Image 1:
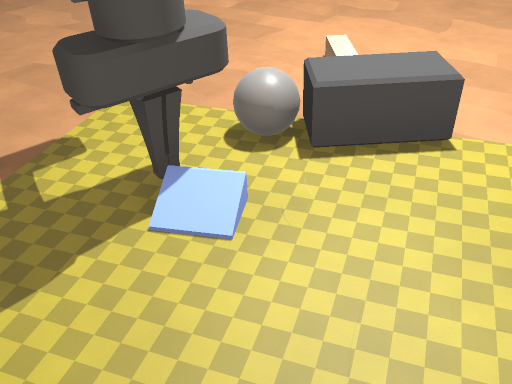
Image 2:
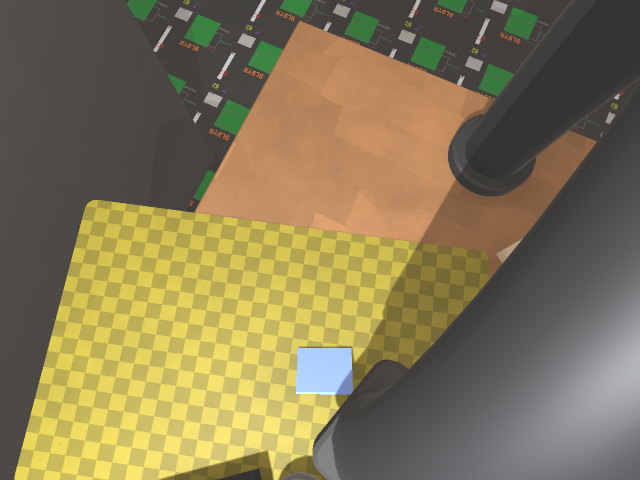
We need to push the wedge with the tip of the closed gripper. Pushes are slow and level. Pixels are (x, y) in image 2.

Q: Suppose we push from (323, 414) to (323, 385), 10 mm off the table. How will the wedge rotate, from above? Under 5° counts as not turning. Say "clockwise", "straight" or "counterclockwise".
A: straight
